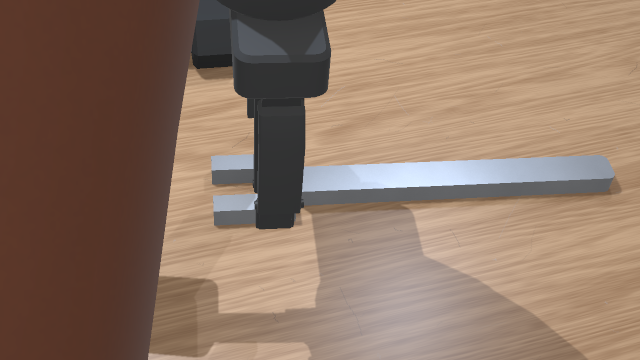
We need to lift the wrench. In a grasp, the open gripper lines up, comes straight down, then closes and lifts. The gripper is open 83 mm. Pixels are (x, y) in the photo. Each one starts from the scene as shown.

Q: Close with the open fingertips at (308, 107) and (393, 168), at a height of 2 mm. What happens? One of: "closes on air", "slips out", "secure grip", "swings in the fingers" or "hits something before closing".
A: hits something before closing

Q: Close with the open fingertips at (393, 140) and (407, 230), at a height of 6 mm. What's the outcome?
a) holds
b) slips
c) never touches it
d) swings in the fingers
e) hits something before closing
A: a

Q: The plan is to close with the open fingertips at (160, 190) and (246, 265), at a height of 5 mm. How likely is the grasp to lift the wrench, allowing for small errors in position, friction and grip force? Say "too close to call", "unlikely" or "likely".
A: unlikely

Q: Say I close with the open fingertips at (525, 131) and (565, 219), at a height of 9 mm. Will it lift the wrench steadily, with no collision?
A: No.

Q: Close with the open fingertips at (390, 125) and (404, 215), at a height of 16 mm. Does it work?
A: No.

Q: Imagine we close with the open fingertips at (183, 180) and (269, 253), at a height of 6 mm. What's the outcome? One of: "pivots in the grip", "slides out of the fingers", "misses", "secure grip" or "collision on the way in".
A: pivots in the grip

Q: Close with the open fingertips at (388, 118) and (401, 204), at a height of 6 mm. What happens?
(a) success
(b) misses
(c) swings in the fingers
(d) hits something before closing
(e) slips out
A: a
